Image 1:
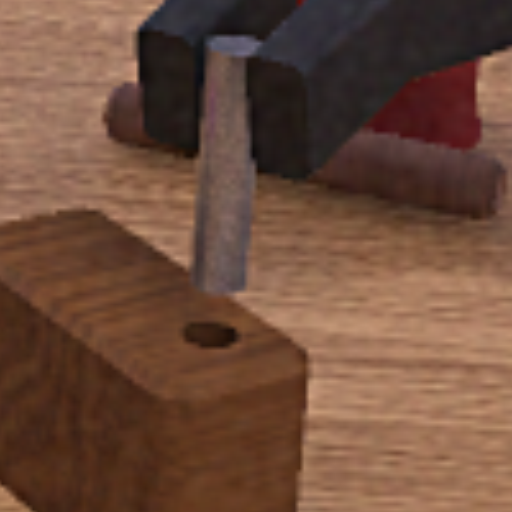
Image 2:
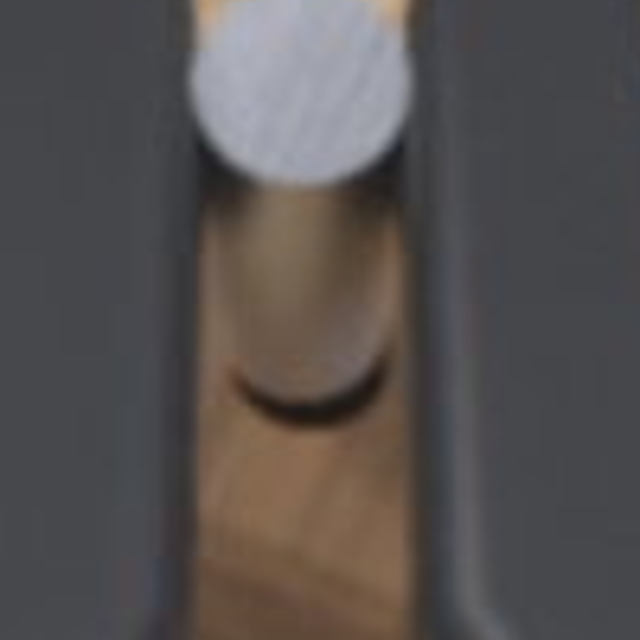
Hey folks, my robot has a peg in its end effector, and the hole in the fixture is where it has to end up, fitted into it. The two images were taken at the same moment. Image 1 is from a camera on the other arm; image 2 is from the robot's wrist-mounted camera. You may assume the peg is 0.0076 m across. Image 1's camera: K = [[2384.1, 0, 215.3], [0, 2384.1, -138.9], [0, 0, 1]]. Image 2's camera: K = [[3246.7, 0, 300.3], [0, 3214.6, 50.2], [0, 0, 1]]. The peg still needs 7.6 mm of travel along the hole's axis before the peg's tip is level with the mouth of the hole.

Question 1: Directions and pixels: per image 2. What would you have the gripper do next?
It's lined up and straight, so slide it straight in.
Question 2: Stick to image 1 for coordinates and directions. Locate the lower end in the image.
[218, 282]
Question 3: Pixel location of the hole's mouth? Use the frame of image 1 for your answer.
[210, 334]
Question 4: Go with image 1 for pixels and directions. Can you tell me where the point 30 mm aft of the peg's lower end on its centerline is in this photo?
[234, 66]
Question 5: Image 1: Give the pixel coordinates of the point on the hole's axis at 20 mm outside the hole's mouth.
[220, 194]
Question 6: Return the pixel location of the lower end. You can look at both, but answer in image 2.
[300, 317]
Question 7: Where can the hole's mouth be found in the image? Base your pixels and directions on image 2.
[310, 351]
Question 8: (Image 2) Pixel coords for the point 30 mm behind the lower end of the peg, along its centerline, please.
[300, 107]
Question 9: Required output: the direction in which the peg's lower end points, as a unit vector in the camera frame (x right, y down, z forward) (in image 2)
[0.00, 0.33, 0.94]
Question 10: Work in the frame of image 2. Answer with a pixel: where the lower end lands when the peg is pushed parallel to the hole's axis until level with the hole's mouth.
[300, 358]
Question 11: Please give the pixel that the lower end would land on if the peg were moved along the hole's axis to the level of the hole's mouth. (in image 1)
[214, 334]
